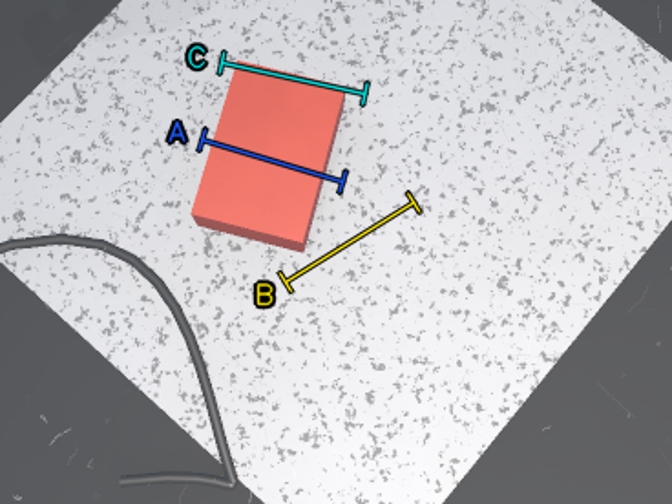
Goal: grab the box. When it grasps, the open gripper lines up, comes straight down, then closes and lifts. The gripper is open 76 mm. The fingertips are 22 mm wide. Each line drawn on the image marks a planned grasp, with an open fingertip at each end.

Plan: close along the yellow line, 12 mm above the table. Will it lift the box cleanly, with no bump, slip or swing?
No
